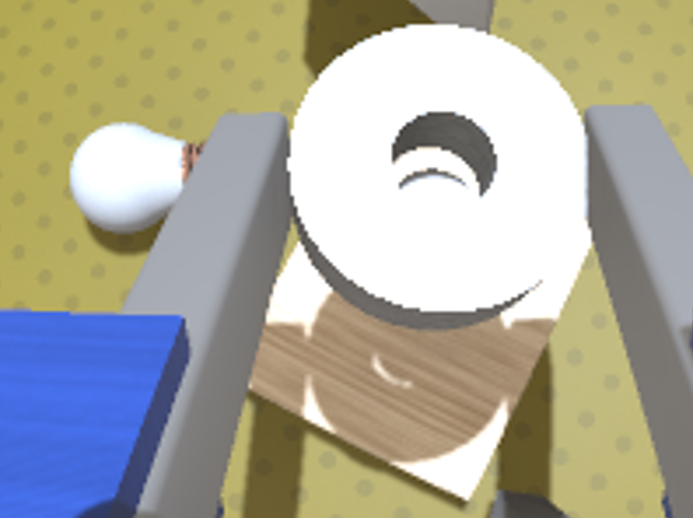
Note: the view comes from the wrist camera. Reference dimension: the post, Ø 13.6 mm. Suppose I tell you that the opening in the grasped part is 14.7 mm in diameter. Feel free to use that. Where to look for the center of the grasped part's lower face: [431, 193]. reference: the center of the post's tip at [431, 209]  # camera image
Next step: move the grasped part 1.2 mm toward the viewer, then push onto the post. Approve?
Not yet. Swing the grasped part's top 8° to the left, pivoting on its leading end. Then make that move, and slide it straight on.

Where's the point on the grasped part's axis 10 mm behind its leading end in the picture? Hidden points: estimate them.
[439, 170]

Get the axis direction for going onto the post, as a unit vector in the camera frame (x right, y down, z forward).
[0.04, 0.42, 0.91]

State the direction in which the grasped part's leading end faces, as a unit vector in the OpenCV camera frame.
[-0.10, 0.41, 0.91]

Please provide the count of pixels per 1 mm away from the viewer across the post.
6.2

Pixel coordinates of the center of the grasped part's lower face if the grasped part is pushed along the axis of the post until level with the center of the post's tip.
[431, 202]
